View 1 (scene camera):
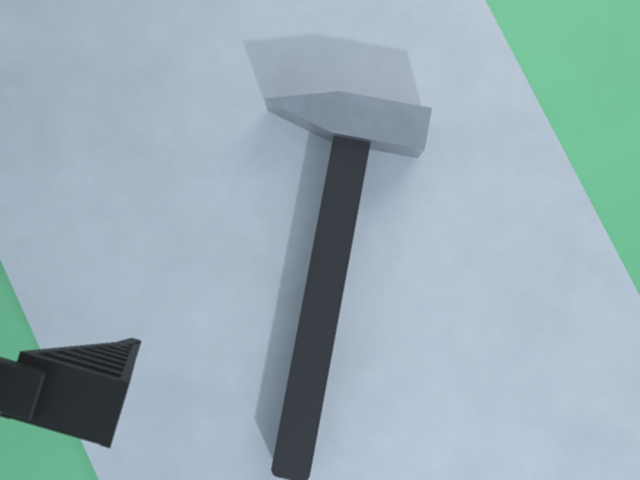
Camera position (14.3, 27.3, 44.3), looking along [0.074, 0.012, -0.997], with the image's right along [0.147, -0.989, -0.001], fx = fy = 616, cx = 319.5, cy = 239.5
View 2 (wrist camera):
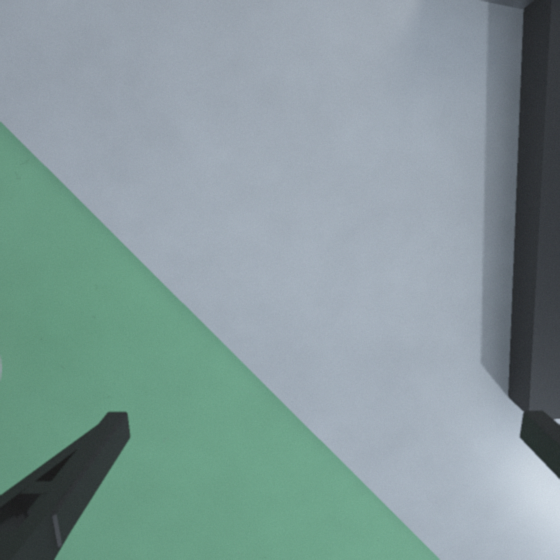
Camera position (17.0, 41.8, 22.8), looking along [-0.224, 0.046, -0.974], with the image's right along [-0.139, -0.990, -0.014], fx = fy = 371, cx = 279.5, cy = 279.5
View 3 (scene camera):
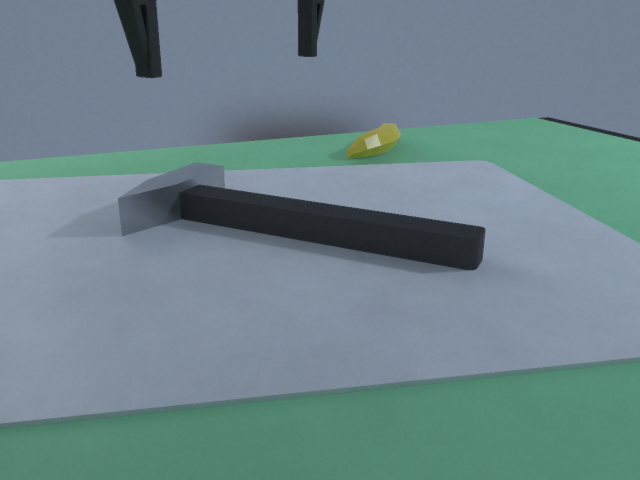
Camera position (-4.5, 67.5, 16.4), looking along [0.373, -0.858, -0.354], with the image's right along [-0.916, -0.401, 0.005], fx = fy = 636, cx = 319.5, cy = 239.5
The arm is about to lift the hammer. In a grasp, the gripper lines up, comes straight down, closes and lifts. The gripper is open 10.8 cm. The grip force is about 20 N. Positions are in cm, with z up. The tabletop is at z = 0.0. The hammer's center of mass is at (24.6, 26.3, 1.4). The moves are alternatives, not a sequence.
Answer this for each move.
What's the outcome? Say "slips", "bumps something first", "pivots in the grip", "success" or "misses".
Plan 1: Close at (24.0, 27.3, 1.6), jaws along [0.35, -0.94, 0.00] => bumps something first
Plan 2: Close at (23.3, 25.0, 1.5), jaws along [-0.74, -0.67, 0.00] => bumps something first
